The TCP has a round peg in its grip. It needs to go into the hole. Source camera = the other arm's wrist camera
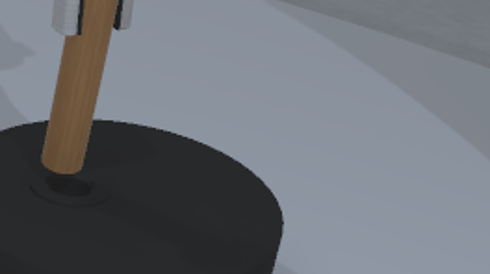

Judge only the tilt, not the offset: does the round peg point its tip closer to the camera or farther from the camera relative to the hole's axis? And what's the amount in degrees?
farther, 5 deg
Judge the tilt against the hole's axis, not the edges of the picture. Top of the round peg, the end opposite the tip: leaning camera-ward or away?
Camera-ward
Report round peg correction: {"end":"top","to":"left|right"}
{"end":"top","to":"left"}
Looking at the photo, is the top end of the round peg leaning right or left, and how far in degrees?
Right, 5°
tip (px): [61, 162]
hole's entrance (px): [70, 183]
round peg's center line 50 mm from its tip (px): [89, 30]
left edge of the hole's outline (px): [49, 181]
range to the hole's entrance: 34.3 cm
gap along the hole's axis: 6.3 mm
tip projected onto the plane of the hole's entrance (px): [59, 178]
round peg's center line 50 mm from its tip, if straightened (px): [77, 23]
